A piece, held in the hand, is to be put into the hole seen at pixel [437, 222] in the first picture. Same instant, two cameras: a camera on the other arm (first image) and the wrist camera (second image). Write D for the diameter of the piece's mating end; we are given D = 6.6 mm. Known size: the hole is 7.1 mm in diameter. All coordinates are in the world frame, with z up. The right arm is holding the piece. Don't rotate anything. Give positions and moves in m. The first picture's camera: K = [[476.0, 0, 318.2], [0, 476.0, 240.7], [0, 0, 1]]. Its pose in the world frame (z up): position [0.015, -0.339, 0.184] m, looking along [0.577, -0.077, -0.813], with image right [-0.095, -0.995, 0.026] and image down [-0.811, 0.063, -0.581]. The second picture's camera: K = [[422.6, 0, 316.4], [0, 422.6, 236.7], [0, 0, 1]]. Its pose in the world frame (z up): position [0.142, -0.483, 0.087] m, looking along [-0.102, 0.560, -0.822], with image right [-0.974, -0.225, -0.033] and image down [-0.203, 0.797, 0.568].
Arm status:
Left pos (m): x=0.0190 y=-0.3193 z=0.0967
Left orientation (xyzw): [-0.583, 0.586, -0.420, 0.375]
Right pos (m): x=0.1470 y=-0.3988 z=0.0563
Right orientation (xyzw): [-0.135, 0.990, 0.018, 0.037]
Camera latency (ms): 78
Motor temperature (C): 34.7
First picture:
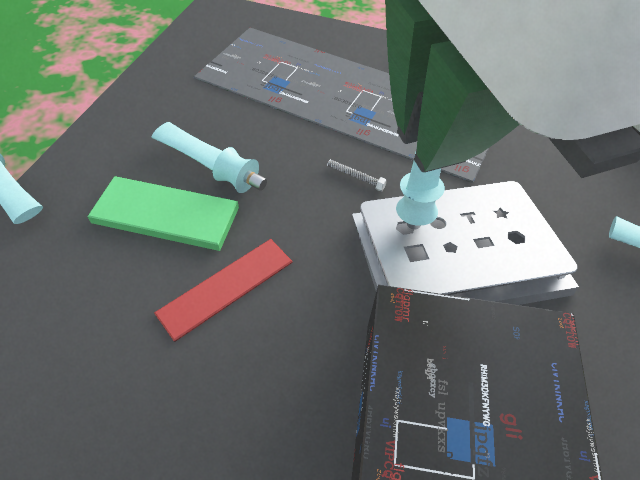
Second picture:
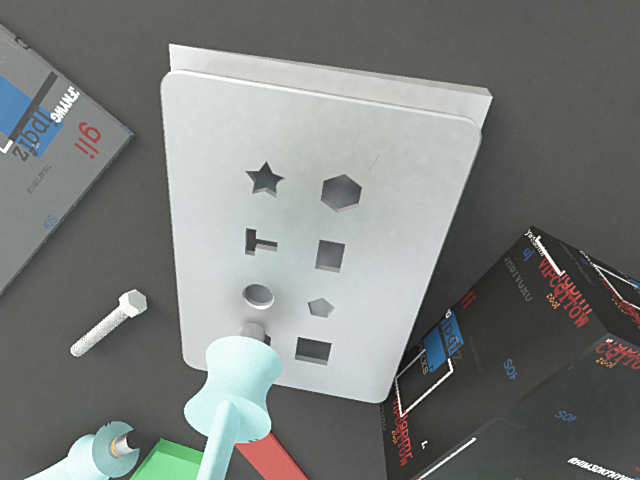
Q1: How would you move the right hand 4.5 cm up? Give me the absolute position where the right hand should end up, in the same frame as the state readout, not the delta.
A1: x=0.1470 y=-0.3988 z=0.1013
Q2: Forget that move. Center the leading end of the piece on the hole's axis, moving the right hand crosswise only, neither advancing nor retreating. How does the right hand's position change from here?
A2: x=0.0006 y=-0.0116 z=0.0001
